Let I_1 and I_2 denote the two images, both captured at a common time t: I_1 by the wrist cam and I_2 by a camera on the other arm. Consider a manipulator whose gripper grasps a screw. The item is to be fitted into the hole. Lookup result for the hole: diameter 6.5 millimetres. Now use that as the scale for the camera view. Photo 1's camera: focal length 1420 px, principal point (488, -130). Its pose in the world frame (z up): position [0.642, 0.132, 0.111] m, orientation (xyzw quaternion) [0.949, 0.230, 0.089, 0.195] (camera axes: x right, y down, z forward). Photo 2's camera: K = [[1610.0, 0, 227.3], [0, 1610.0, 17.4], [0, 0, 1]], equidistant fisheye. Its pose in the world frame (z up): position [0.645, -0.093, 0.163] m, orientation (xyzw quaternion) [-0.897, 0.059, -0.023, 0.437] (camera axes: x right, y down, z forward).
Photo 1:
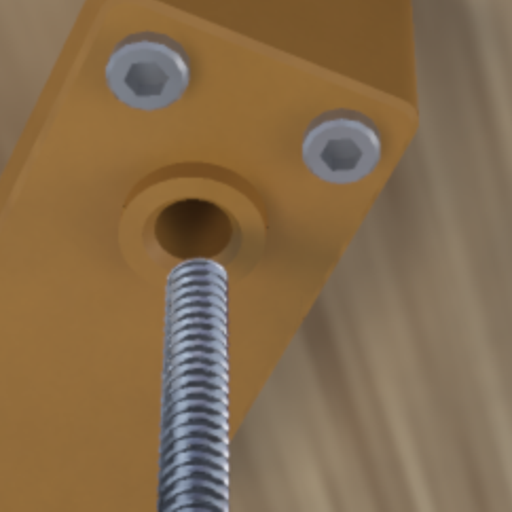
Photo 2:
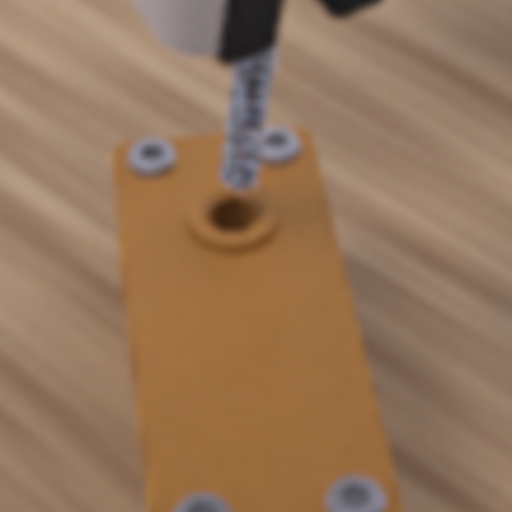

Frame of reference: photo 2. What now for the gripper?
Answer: Tilt the screw's tail end 6.0° left, pivoting on its tip. Move the screw 1 mm left and 1 mm to the near side. Then slide it straight in.
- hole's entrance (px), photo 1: (192, 237)
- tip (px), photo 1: (197, 278)
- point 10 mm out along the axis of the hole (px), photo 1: (178, 319)
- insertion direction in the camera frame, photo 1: [-0.08, -0.41, 0.91]
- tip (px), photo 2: (238, 178)
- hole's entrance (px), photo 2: (232, 210)
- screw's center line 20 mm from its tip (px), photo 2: (255, 59)
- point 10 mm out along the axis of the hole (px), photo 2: (232, 154)
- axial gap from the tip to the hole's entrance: 5 mm
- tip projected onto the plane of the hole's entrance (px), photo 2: (239, 207)
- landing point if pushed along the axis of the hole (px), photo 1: (204, 236)

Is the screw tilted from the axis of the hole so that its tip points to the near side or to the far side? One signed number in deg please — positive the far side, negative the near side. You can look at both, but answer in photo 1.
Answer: -2.3
